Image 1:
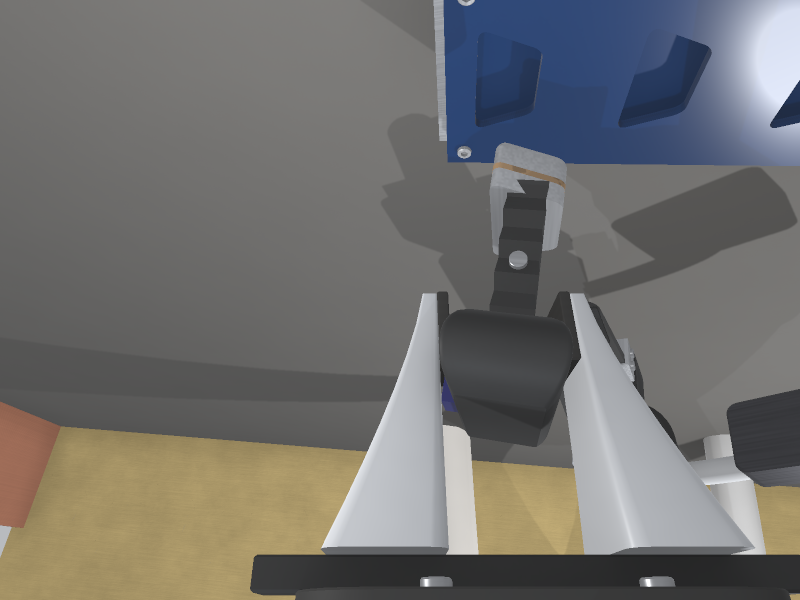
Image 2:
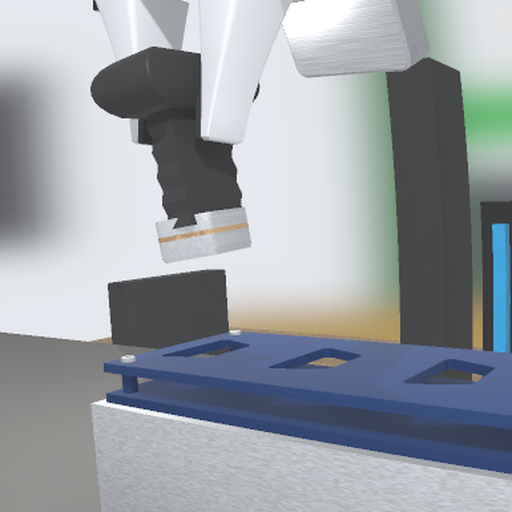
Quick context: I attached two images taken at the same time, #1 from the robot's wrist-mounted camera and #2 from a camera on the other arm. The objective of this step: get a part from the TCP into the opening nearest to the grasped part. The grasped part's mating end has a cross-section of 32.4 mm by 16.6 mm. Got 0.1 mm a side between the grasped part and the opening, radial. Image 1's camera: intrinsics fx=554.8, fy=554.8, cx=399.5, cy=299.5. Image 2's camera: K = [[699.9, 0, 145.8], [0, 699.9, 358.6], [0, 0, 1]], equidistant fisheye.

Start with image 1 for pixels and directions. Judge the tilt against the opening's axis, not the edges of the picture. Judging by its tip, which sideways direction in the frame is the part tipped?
Right
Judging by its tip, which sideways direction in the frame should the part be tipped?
Left
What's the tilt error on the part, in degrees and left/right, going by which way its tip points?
6° right
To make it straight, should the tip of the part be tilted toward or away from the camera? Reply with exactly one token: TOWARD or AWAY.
AWAY
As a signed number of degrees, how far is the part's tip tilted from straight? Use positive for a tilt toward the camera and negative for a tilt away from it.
+3°
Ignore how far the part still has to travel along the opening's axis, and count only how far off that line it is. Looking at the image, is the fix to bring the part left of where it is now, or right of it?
The fix is to bring it left.
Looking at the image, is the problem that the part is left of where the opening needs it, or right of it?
It's right of it.
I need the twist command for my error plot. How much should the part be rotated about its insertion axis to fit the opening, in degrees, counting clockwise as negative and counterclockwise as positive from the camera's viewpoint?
-4°
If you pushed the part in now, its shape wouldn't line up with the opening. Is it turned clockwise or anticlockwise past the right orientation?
It's turned anticlockwise past it.
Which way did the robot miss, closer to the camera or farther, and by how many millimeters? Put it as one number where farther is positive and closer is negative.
+4.5 mm
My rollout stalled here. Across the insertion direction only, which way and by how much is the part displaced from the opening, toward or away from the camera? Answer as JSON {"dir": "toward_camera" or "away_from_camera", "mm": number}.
{"dir": "away_from_camera", "mm": 4.5}
